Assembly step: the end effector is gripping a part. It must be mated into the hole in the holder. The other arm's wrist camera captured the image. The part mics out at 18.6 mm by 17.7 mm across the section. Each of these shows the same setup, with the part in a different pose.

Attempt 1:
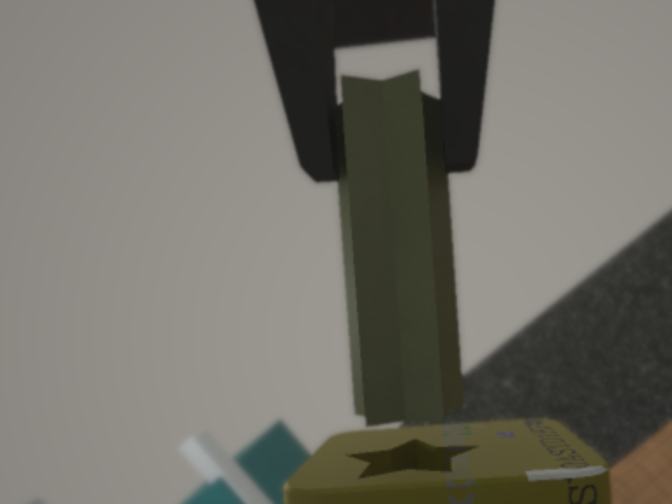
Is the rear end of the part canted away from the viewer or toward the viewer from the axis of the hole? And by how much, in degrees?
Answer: 0 degrees
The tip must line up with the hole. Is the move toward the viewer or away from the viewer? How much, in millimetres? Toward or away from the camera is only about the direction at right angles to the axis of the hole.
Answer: 0 mm
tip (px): (408,414)
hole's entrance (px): (411,456)
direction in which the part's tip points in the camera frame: [0.07, 1.00, 0.03]
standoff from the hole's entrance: 7 mm

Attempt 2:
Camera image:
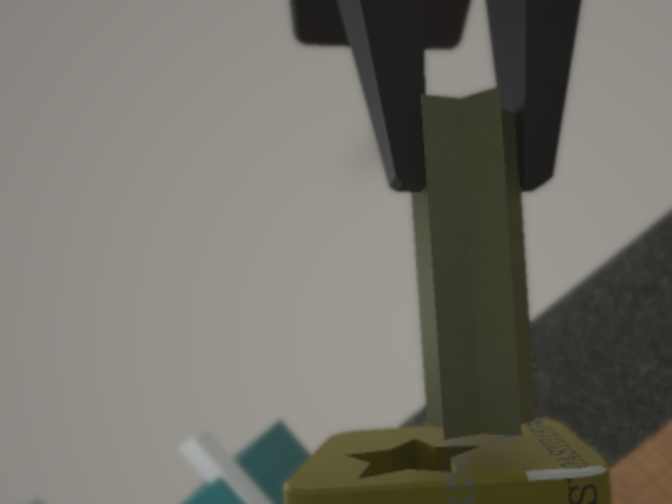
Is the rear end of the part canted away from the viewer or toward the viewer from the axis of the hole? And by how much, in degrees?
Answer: 0 degrees
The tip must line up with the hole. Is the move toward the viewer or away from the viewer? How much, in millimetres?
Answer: toward, 1 mm
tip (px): (481,426)
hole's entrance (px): (411,456)
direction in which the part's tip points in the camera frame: [0.07, 1.00, 0.03]
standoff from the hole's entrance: 4 mm

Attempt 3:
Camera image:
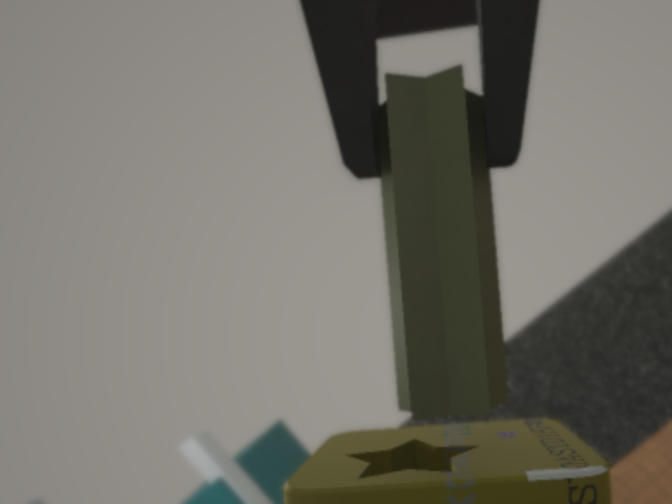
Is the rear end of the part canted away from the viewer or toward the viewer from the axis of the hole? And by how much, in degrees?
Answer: away, 2 degrees
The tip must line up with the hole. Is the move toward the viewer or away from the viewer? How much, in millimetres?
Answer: away, 1 mm
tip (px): (452,409)
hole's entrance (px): (411,456)
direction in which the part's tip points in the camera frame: [0.08, 1.00, 0.00]
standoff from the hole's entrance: 7 mm

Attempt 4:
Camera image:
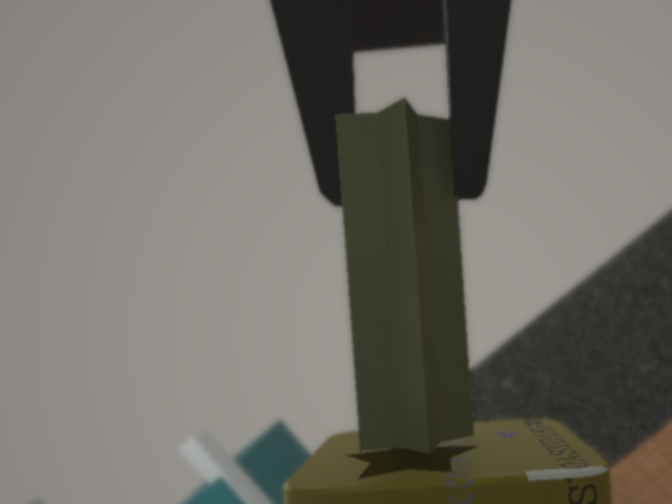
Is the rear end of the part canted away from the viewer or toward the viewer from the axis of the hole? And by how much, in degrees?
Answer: 0 degrees
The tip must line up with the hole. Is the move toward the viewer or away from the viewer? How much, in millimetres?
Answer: toward, 1 mm
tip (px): (414,438)
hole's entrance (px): (411,456)
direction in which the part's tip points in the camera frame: [0.07, 1.00, 0.03]
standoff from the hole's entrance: 3 mm

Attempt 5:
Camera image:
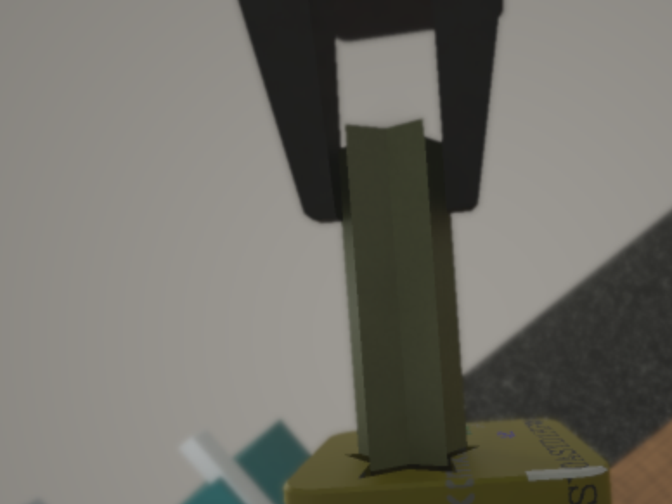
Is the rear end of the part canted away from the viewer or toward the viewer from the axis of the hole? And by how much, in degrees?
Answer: 0 degrees
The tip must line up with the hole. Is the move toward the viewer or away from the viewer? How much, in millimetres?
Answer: toward, 1 mm
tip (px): (411,454)
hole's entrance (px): (411,456)
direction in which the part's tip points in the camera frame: [0.07, 1.00, 0.03]
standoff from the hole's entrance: 0 mm

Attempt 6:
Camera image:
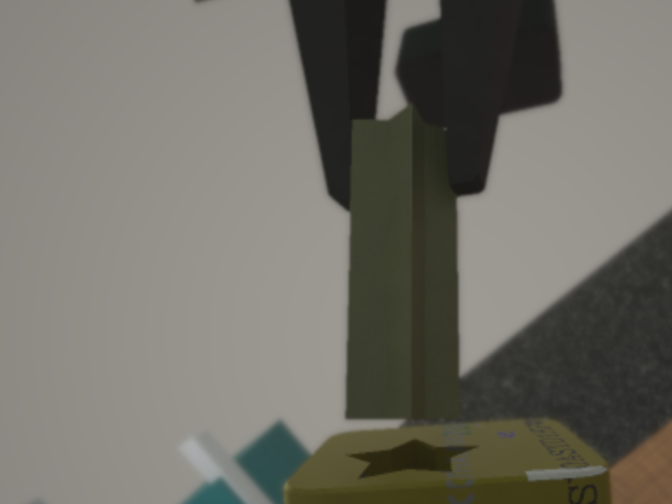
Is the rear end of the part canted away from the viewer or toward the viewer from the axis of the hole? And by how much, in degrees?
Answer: away, 11 degrees
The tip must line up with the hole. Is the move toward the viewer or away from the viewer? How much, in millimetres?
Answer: toward, 1 mm
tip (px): (401,419)
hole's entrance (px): (411,456)
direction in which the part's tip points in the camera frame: [0.01, 0.99, -0.17]
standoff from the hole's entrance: 6 mm

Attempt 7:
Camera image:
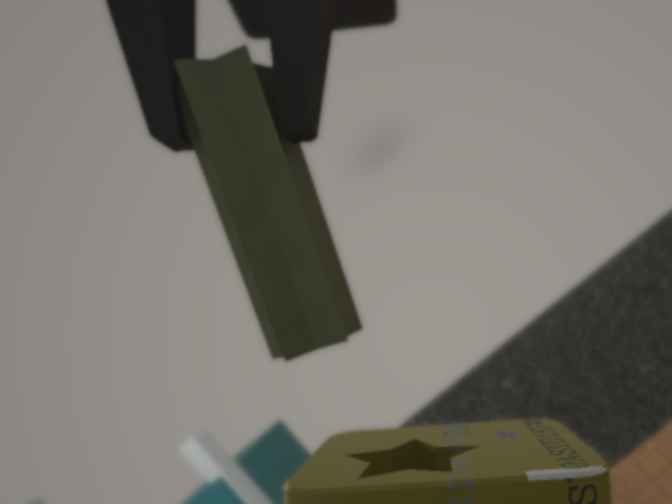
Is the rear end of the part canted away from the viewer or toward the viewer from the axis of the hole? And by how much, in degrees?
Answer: toward, 6 degrees
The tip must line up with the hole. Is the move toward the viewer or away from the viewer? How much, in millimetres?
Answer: toward, 17 mm
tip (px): (318,346)
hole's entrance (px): (411,456)
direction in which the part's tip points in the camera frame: [0.30, 0.94, 0.16]
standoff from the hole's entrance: 18 mm

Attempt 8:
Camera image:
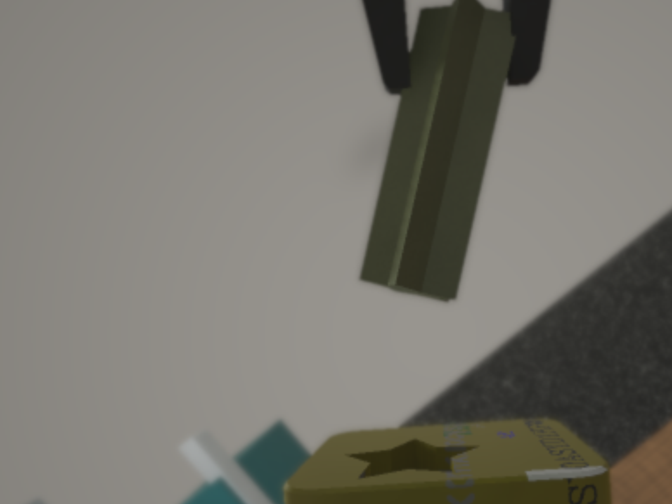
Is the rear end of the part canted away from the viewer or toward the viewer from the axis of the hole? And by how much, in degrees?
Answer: away, 1 degree
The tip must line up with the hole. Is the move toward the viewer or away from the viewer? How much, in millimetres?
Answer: toward, 12 mm
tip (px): (410,292)
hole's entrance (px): (411,456)
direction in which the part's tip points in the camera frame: [-0.22, 0.98, 0.00]
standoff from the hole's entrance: 27 mm
